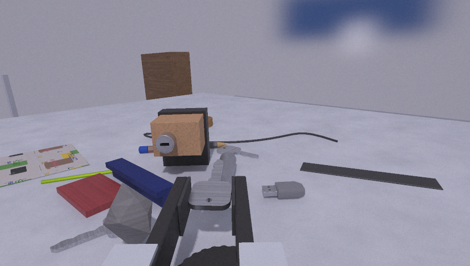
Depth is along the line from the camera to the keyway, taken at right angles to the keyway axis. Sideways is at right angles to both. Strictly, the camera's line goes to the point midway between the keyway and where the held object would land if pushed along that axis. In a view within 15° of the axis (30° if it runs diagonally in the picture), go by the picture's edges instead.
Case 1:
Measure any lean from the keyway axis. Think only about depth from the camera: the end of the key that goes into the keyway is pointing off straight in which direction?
Toward the camera

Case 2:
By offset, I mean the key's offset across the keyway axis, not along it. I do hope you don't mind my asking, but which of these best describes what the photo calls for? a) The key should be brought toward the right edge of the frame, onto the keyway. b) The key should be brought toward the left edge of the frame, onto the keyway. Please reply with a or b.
b

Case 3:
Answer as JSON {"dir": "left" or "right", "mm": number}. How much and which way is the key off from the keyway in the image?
{"dir": "right", "mm": 48.5}
